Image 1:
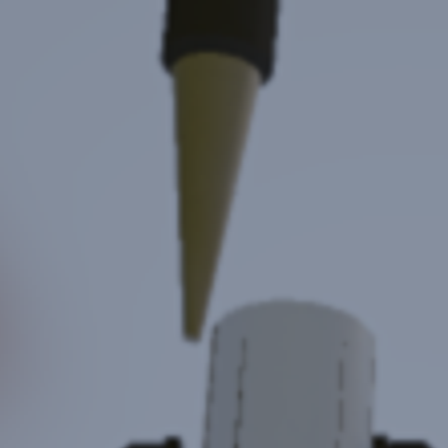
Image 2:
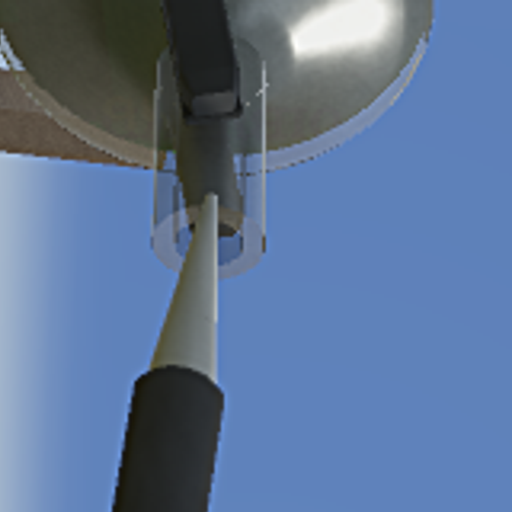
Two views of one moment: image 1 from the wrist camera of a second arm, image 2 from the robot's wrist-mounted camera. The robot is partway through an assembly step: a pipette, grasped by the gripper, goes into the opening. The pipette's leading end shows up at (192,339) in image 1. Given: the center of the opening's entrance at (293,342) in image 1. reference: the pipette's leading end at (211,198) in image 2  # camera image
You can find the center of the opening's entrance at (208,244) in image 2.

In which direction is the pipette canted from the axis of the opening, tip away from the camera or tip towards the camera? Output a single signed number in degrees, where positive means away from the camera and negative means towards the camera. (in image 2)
-2
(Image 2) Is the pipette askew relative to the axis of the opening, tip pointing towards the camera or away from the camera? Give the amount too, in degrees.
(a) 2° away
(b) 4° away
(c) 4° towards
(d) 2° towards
d
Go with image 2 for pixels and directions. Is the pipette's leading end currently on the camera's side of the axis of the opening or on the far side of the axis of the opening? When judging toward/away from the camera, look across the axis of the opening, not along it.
camera's side
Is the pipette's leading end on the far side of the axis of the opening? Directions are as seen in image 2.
no
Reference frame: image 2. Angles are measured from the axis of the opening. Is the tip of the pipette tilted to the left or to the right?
The tip is tilted to the right.
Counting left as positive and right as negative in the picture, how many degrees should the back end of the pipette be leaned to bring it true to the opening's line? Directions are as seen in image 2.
-7°
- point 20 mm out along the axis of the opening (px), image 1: (307,113)
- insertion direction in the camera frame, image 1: [-0.03, 0.91, -0.41]
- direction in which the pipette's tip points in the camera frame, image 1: [-0.05, 0.96, -0.29]
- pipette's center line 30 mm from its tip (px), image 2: (167,465)
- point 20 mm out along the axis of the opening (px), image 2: (207,410)
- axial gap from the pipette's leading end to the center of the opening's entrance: 0.4 mm
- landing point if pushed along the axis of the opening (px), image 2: (211,195)
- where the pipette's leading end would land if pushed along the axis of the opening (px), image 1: (191,344)
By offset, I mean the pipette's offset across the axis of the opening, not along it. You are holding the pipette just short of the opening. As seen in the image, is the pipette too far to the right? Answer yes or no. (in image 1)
No
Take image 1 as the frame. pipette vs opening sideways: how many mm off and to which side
7.4 mm, left
